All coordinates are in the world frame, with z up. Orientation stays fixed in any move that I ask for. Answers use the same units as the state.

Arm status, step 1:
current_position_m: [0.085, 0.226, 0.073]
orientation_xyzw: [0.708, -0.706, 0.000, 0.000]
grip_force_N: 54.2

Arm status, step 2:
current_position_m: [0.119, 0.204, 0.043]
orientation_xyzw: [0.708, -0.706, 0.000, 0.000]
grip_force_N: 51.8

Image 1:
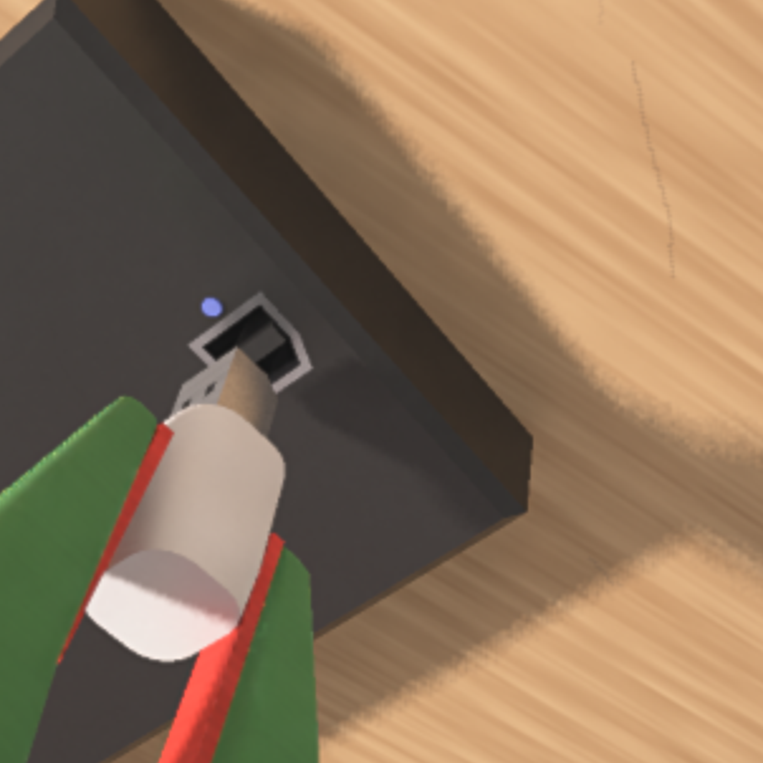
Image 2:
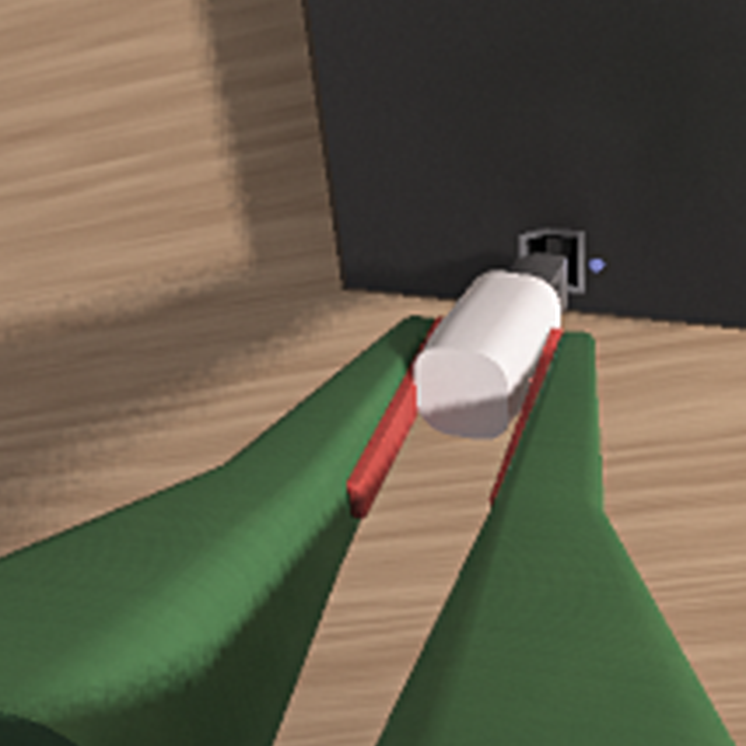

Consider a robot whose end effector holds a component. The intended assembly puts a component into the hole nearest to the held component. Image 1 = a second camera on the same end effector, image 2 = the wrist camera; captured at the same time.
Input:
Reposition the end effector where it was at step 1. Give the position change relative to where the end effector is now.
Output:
[-0.034, 0.022, 0.030]
